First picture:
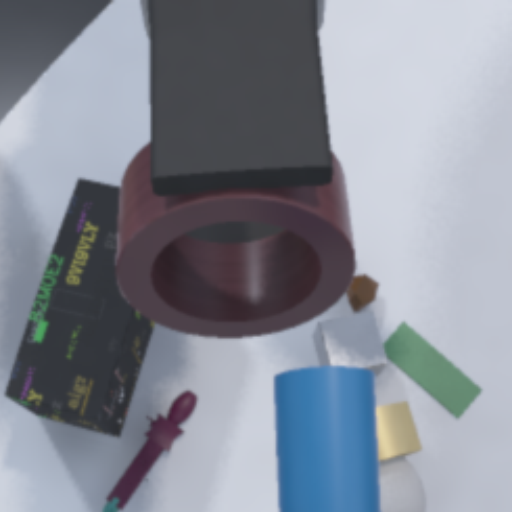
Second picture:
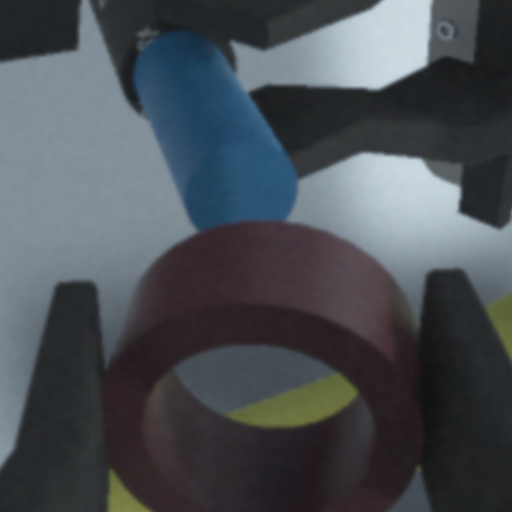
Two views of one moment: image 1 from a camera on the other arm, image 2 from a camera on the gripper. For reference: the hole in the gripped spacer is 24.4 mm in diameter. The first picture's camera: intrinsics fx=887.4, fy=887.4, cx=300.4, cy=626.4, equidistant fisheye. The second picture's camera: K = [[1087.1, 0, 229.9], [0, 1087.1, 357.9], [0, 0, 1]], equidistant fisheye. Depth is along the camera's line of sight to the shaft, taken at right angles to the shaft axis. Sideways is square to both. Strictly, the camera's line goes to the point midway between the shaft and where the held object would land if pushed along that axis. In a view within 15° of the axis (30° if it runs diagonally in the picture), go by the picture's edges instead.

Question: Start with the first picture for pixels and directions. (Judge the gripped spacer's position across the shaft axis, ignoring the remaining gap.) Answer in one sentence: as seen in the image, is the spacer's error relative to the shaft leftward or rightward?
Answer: Its error is leftward.
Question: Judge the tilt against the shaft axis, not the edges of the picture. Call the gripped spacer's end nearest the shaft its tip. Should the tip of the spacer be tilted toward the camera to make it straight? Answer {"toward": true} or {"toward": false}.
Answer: {"toward": false}
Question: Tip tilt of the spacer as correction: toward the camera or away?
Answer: As correction, the tip should be tilted 19° away from the camera.
